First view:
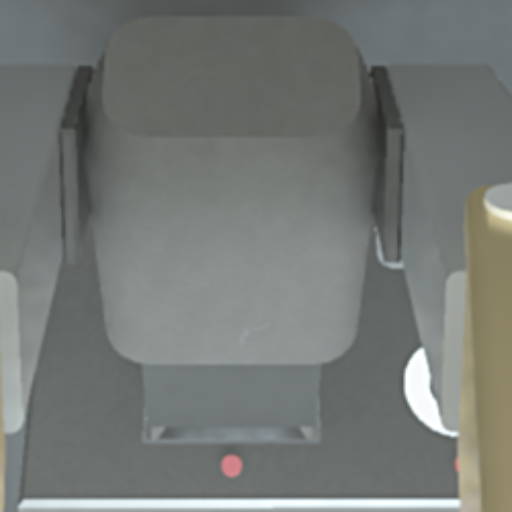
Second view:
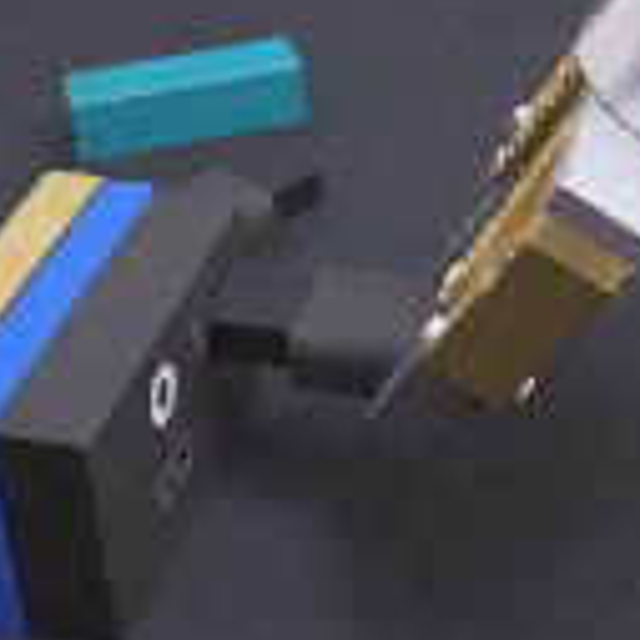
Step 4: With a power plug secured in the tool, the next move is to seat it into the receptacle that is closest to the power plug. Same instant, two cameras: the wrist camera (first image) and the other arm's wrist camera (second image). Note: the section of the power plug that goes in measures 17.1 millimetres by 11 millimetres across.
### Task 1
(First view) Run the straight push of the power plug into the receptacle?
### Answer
Yes. It's lined up and straight, so push it straight in.
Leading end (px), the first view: (231, 377)
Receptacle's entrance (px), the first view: (231, 386)
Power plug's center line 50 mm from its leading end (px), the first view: (231, 94)
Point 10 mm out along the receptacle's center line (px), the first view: (231, 342)
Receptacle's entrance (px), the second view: (210, 314)
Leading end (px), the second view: (221, 315)
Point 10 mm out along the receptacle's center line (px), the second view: (260, 320)
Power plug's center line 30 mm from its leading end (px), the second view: (375, 334)
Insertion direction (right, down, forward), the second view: [-0.96, -0.07, 0.26]
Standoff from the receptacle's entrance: 2.3 mm
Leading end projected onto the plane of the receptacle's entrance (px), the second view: (210, 314)
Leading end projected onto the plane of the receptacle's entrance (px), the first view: (231, 387)

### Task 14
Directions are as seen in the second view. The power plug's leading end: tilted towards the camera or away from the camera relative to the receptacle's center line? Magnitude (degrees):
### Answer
Away, 0.2°
